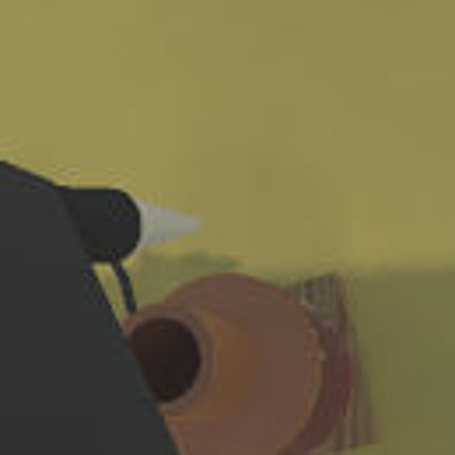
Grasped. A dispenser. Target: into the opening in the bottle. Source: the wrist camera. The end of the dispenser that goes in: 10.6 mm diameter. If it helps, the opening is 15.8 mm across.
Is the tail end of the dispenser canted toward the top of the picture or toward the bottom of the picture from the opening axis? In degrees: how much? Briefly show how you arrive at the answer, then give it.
Tip at (196, 224)
30 mm back along its center line: (101, 225)
If it were straight, that would be at (134, 188)
The difference has a component of 45.4 px toward the bottom of the picture
At about 6.38 px/mm, that's 45.4 / 6.38 = 7.1 mm
Its tail end leans asin(7.1 / 30) = 14° that way, so its tip points toward the top of the picture
Answer: Down, 14°
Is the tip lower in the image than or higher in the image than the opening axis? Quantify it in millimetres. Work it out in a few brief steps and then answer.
Tip at (196, 224), opening at (159, 360)
Gap along the axis ≈ 0.4 mm
Pushed straight in, it lands at (196, 224)
Its miss has a component of 140.0 px toward the top of the picture
Scale that way ≈ 5.51 px/mm
Offset = 140.0 / 5.51 = 25.4 mm
Answer: Higher, 25.4 mm
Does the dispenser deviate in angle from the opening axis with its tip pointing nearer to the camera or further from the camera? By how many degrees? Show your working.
If it were straight, the dispenser would be seen about 22° from end-on
It's seen about 30° from end-on
Its tail end leans 30 - 22 = 8° further from the camera, so its tip points nearer to the camera
Answer: Nearer, 8°
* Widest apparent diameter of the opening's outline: 86 px
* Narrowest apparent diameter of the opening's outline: 79 px
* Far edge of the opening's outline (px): (123, 345)
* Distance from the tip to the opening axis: 25.6 mm
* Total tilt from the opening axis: 16°
